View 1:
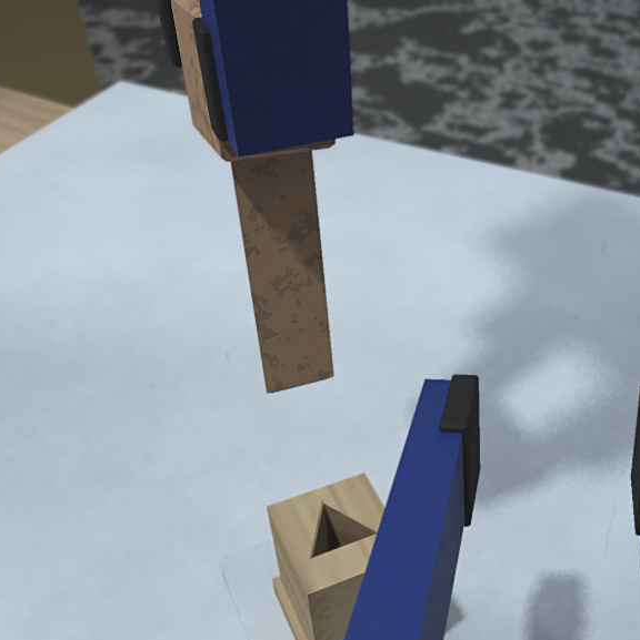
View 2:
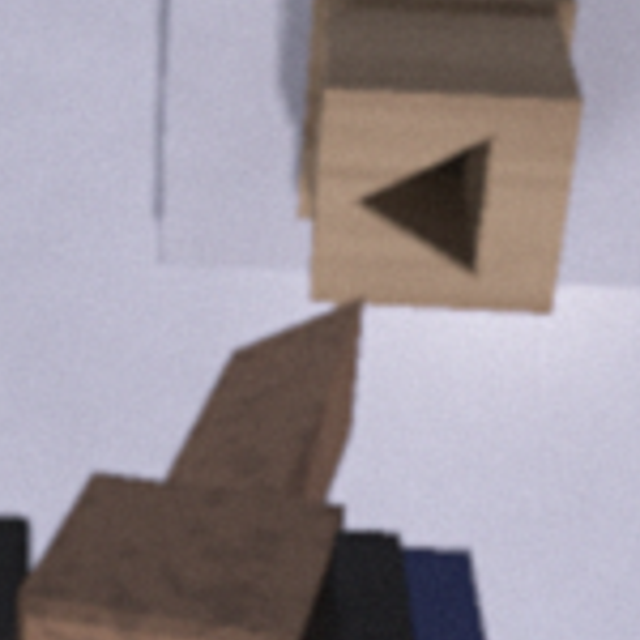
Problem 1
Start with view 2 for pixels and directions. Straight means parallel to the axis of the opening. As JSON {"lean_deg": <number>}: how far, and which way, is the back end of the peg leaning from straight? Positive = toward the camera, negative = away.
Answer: {"lean_deg": 3.5}
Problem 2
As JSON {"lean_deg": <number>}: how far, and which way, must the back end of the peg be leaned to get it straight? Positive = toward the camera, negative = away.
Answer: {"lean_deg": -3.5}
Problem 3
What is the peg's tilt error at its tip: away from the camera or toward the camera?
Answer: The tip is off by 3.5° away from the camera.
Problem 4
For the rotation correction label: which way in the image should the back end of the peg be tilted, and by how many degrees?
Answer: Right, 8.3°
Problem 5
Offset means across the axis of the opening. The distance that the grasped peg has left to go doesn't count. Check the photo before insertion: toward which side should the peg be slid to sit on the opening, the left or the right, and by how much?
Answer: The right, 14.0 mm
